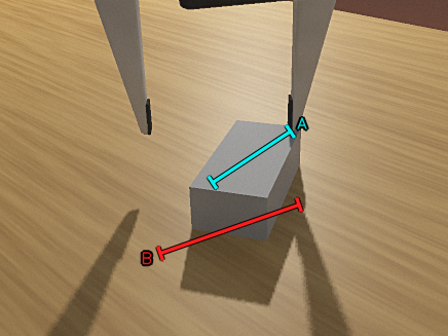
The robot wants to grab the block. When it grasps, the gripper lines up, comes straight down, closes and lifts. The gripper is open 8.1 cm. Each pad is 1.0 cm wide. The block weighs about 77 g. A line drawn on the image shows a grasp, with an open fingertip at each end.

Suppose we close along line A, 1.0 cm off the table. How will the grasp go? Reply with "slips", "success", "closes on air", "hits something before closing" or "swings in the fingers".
hits something before closing
